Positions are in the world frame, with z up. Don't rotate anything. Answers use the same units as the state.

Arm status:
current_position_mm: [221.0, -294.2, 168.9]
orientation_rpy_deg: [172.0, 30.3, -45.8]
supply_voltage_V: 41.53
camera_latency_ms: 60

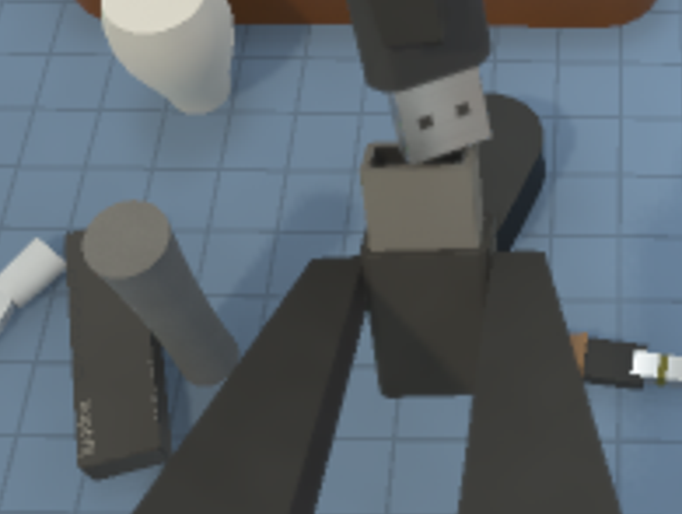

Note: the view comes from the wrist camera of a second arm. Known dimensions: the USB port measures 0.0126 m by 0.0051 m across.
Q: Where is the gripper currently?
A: [221.0, -294.2, 168.9]
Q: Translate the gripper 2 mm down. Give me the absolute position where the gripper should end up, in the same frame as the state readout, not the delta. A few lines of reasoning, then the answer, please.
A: Now at [221.0, -294.2, 168.9]
Move by [0.0, 0.0, -2.0]
x: 221.0 + 0.0 = 221.0
y: -294.2 + 0.0 = -294.2
z: 168.9 - 2.0 = 166.9
=> [221.0, -294.2, 166.9]
